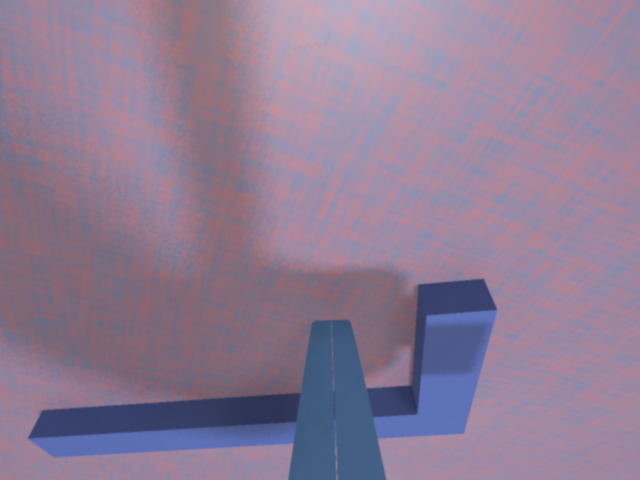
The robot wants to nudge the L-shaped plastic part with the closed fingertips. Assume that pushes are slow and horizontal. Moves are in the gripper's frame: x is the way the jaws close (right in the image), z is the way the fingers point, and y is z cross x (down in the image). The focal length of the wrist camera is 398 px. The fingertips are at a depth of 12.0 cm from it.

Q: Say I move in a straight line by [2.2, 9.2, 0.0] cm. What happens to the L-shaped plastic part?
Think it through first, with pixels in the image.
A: The push goes from [331, 323] to [385, 447].
In the image, it goes mostly down.
The center of mass is at [290, 407].
The push's line passes right of the center of mass.
Pushing down, right of the center of mass, turns it clockwise.
Answer: It slides, and turns clockwise by about 25° (seen from above).
